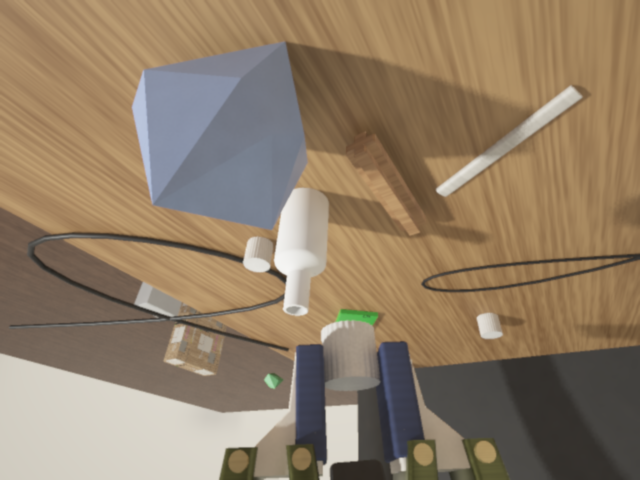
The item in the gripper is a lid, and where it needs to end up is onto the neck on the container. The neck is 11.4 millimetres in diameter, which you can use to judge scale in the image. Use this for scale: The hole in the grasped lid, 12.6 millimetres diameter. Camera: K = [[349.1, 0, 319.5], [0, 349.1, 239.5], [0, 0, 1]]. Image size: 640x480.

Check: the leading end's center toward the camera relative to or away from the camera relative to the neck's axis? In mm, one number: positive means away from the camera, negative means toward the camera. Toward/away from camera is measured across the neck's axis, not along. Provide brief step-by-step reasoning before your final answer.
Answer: Leading end at (347, 330), neck at (295, 310)
Gap along the axis ≈ 24.3 mm
Pushed straight on, it lands at (347, 267)
Its miss has a component of 45.1 px toward the camera
Scale that way ≈ 1.12 px/mm
Offset = 45.1 / 1.12 = 40.3 mm
Answer: -40.3
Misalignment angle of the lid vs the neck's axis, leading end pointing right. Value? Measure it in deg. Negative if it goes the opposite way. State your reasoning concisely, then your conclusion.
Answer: Leading end at (347, 330)
10 mm back along its center line: (350, 361)
If it were straight, that would be at (347, 361)
The difference has a component of 2.6 px right
At about 3.21 px/mm, that's 2.6 / 3.21 = 0.8 mm
Its tail end leans asin(0.8 / 10) = 5° that way, so its leading end points left
Answer: -5
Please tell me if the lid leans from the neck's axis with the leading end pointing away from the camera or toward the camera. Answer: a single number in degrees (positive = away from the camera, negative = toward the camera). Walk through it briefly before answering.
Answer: Leading end at (347, 330)
10 mm back along its center line: (350, 361)
If it were straight, that would be at (347, 361)
The difference has a component of 0.0 px toward the camera
At about 1.01 px/mm, that's 0.0 / 1.01 = 0.0 mm
Its tail end leans asin(0.0 / 10) = 0° that way
Answer: 0
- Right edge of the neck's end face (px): (308, 311)
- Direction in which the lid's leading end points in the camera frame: [-0.03, -0.81, 0.59]
